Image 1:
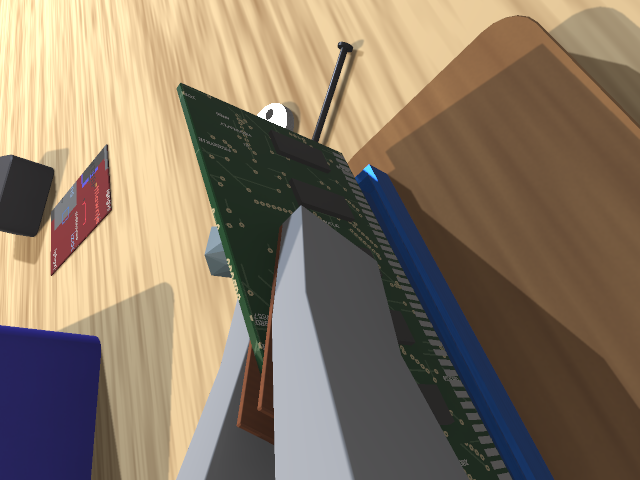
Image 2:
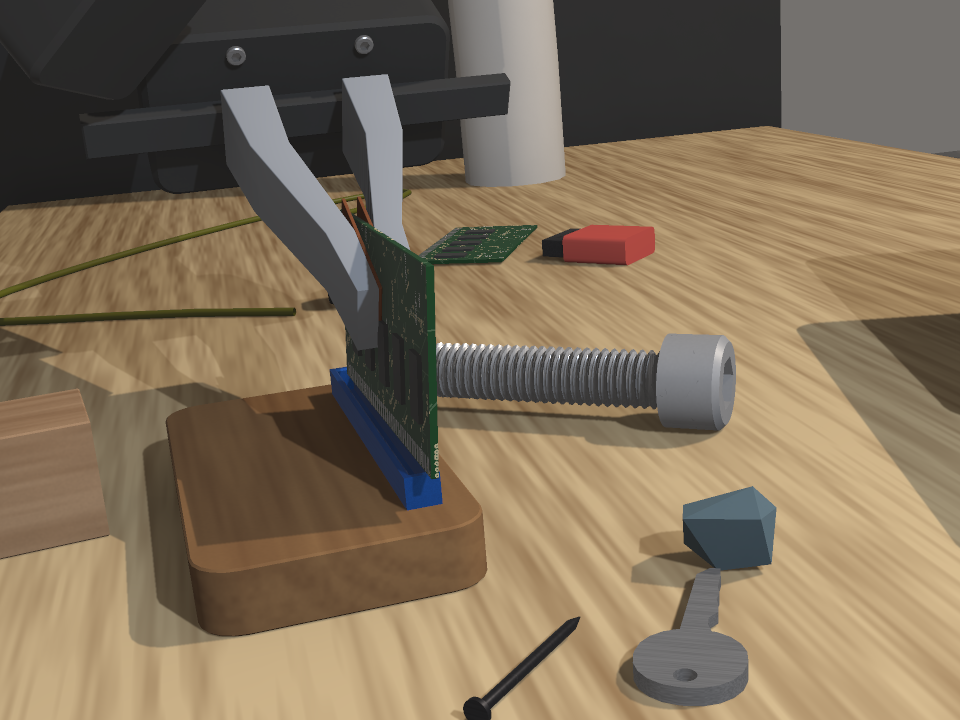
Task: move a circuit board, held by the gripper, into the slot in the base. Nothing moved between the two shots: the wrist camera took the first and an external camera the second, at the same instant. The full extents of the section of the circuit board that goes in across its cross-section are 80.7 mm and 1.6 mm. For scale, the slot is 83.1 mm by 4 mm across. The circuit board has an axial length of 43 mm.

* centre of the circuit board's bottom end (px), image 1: (412, 294)
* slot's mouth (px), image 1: (439, 338)
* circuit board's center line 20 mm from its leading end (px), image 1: (340, 279)
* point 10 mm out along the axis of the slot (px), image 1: (409, 331)
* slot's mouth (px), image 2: (377, 413)
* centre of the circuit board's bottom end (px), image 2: (386, 419)
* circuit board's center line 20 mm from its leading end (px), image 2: (384, 334)
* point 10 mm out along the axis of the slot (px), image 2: (372, 373)
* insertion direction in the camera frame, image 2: [0.08, 0.96, 0.28]
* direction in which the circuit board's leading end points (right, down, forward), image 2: [0.01, 0.97, 0.26]
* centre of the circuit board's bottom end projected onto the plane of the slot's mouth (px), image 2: (387, 425)
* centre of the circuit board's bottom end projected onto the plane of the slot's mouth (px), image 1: (416, 295)
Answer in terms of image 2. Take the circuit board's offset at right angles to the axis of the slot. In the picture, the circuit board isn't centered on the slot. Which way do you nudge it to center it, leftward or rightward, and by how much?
Leftward, 2 mm
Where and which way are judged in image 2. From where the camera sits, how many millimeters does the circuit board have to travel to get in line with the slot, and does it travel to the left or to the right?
2 mm, to the left
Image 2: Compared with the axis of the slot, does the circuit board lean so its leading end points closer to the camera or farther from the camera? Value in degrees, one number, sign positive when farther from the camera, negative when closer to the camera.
-1
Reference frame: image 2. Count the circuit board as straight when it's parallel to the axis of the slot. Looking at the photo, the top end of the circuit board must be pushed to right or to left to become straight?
left
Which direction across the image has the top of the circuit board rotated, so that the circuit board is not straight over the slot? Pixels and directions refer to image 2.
Right
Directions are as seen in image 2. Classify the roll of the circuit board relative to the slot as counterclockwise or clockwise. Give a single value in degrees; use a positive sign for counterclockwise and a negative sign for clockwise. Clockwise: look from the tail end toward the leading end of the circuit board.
1
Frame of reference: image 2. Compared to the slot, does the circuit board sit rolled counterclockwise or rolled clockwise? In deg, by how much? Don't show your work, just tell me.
1° counterclockwise
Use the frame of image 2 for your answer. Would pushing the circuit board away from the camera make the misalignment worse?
No
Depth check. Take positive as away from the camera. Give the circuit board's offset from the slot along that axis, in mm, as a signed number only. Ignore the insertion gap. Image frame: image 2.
-10
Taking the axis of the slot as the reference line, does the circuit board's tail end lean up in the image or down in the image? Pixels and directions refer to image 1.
down
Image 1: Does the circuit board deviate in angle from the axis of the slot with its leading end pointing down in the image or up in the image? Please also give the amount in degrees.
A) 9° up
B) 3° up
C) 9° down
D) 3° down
B
